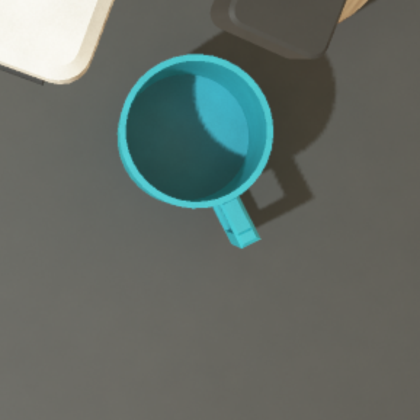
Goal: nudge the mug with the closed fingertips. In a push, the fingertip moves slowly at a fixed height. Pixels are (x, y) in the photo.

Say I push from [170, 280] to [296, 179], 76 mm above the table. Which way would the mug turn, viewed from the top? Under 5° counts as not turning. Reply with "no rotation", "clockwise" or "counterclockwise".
counterclockwise

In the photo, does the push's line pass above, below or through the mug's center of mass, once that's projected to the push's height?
Below it

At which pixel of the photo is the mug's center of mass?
[194, 143]
